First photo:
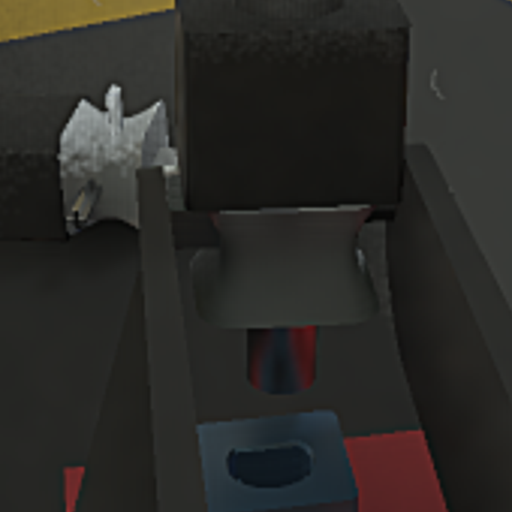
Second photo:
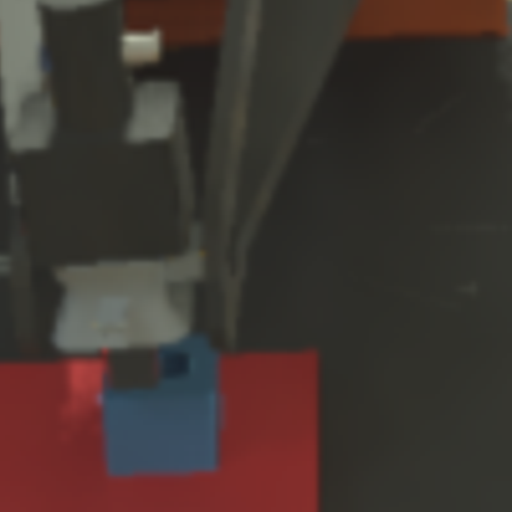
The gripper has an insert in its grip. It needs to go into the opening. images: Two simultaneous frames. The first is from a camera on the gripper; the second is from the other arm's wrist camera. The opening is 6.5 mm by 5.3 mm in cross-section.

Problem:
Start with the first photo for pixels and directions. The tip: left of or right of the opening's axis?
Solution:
right

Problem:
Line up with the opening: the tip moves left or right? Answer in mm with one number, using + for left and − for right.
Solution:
1.2

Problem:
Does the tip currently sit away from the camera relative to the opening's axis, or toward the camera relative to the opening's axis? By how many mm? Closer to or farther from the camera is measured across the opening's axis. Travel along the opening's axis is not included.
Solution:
away, 7.5 mm

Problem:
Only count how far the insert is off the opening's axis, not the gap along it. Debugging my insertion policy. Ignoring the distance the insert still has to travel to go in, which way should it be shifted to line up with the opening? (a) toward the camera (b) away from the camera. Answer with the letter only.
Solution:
a

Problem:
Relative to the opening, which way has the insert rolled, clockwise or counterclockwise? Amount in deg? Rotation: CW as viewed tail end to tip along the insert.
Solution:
clockwise, 1°

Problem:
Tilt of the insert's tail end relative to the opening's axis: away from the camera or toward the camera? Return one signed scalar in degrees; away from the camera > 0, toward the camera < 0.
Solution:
1

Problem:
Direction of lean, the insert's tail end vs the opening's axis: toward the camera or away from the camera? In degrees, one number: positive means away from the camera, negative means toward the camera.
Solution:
1

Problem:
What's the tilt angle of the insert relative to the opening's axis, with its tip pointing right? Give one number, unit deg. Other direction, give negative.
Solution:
-3

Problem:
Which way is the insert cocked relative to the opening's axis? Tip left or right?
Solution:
left
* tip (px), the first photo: (281, 377)
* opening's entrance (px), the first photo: (270, 461)
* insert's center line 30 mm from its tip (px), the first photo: (287, 29)
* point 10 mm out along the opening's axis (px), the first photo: (265, 354)
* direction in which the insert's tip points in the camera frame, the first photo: [0.01, 0.92, 0.40]
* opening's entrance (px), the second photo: (160, 366)
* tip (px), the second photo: (136, 381)
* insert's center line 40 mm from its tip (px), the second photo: (85, 45)
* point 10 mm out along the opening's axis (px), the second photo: (154, 287)
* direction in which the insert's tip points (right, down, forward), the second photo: [0.08, 0.91, 0.40]
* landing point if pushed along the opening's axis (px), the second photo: (137, 404)
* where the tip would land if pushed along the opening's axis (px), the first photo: (282, 406)
